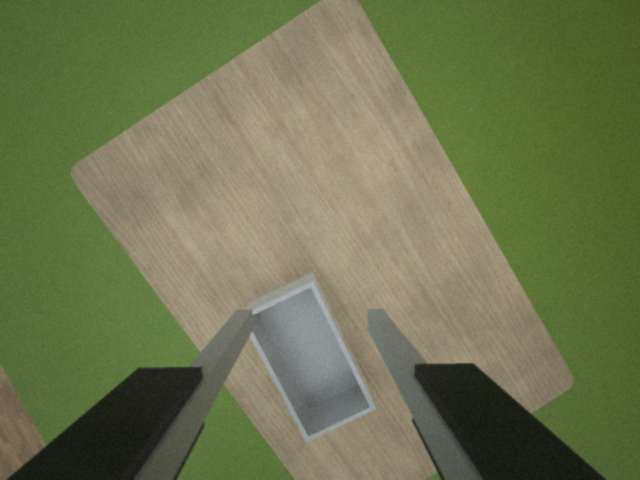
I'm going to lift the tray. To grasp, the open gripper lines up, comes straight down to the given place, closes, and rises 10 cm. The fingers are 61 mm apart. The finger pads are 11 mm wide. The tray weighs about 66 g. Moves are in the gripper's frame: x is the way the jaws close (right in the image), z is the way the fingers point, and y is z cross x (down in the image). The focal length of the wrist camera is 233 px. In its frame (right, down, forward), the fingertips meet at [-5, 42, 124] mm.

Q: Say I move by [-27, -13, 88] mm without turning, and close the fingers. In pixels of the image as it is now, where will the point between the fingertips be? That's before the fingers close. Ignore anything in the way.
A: [280, 264]

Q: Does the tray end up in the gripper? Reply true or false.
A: false
